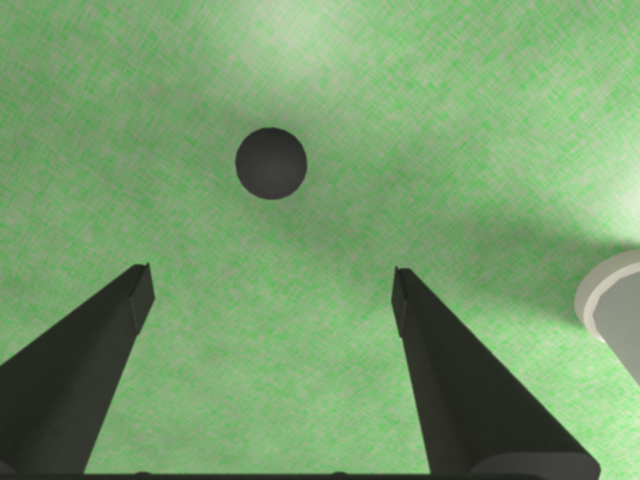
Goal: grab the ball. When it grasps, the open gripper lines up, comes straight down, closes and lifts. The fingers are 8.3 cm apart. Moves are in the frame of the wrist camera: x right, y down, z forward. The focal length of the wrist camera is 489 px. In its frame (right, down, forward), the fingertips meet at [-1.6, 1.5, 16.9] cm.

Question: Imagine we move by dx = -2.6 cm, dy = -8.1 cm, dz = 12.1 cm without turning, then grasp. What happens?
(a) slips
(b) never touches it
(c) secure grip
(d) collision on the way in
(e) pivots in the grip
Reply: b
